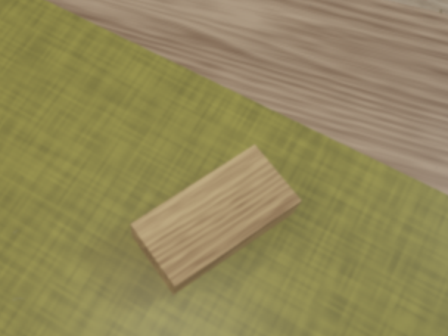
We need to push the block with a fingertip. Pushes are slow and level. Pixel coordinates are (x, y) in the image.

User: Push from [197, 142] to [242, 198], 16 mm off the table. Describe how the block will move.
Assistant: It slides, and turns clockwise by about 35° (seen from above).
